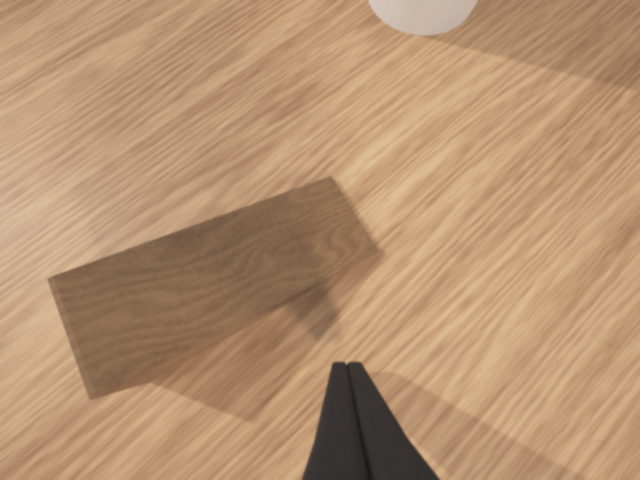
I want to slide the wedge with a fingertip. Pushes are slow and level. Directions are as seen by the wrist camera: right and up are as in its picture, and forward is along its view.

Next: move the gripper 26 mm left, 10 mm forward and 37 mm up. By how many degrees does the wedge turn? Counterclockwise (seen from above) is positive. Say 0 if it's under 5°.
17
